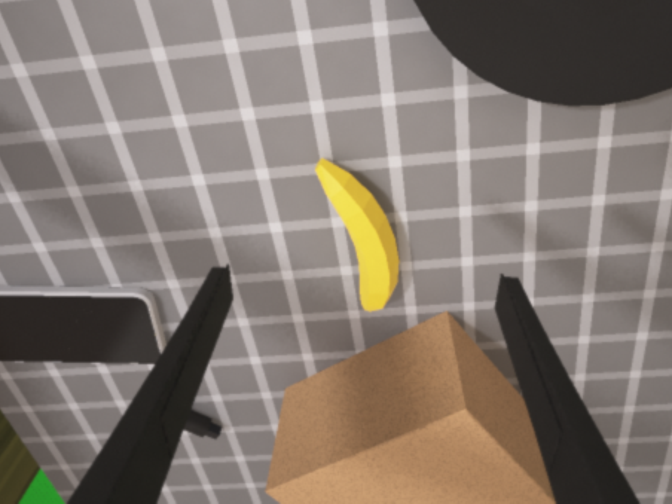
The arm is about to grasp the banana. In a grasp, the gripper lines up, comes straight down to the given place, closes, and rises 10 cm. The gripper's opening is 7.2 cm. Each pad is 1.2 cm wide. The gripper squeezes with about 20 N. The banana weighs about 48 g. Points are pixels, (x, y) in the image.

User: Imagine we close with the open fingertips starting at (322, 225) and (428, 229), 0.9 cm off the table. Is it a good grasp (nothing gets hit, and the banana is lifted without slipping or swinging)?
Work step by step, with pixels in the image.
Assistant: Way in: clear.
The fingers overlap it by 1.6 cm from their tips.
Width at the pads: 3.2 cm
Once gripped, the pads press on it about 5° from head-on.
Weight: about 48 g
Center of mass: (367, 242), 1.2 cm horizontally from the middle of where it's gripped
The pads can hold that.
Answer: Yes
